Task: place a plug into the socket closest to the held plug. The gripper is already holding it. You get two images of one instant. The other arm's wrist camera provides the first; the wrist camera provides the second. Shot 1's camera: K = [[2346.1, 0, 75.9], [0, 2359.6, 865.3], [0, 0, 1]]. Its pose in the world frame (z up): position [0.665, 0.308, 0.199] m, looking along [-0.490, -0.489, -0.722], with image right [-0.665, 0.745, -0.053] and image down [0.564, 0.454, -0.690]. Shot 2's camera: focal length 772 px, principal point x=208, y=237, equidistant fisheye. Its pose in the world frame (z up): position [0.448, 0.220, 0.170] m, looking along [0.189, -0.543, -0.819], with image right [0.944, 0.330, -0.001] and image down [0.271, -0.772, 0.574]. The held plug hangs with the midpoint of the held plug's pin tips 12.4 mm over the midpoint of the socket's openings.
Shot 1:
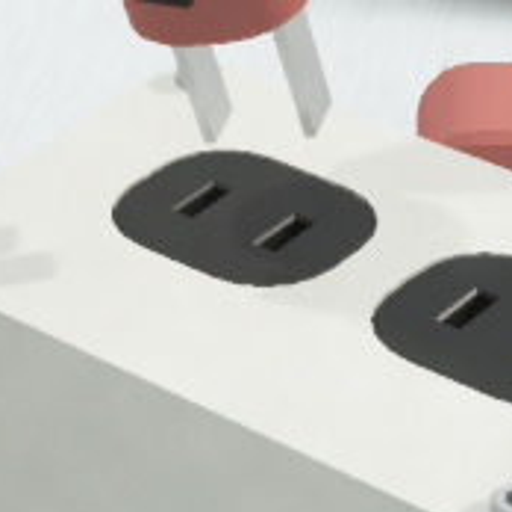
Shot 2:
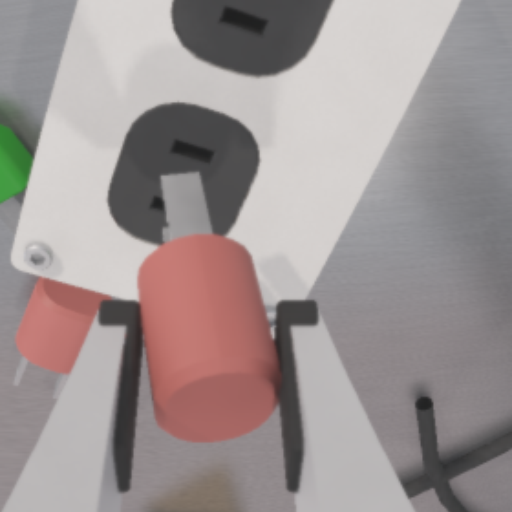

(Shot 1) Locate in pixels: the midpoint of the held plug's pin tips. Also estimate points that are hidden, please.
x=269, y=125
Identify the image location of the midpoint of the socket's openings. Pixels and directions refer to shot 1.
x=243, y=215
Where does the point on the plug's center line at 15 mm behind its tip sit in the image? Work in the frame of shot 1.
x=232, y=13
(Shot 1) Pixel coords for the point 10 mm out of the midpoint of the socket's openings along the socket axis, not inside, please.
x=243, y=139
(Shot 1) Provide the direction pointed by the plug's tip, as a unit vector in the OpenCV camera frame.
[0.33, 0.61, 0.72]
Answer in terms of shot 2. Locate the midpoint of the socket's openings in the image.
x=182, y=181
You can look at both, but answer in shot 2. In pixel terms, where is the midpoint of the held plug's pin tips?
x=180, y=202
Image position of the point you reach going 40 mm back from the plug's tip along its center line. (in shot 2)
x=219, y=409
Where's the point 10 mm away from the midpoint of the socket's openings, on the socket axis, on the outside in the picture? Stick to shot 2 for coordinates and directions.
x=180, y=210
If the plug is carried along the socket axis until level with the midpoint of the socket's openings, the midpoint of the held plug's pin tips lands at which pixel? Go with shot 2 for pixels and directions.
x=182, y=166
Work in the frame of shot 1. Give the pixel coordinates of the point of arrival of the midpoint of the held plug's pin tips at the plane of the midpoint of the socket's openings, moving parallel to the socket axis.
x=268, y=220
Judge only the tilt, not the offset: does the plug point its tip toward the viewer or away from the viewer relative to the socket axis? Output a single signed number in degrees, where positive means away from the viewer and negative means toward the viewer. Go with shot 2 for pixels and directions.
-13
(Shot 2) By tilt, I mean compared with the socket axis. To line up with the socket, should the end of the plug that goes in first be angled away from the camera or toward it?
away
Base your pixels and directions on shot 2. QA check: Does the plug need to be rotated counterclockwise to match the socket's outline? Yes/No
No
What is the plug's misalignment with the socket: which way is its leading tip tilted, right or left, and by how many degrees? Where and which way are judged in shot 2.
Left, 10 degrees
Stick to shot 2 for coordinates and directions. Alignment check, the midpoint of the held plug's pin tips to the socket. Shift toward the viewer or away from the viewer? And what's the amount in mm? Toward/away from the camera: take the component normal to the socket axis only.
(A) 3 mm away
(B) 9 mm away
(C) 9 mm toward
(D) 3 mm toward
A
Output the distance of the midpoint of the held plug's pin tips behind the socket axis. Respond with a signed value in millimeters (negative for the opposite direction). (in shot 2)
-3
